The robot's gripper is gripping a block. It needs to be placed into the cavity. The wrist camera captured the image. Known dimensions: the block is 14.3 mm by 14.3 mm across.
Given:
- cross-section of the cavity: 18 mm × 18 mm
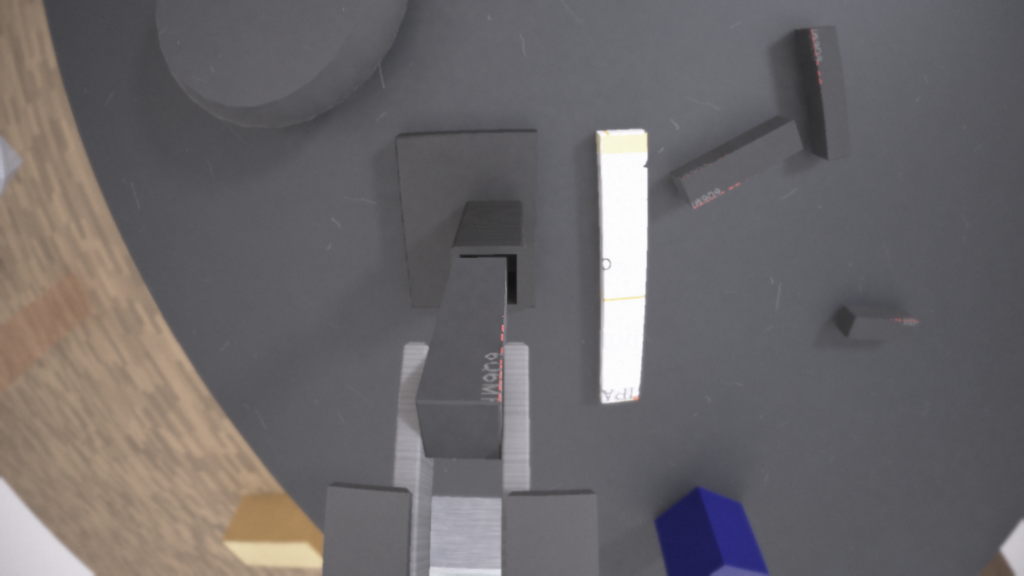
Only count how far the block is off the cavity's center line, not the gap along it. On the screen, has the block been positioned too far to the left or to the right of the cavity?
It has been positioned too far to the left.

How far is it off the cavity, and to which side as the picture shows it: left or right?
2 mm to the left

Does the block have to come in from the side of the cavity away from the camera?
No

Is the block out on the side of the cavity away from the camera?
No
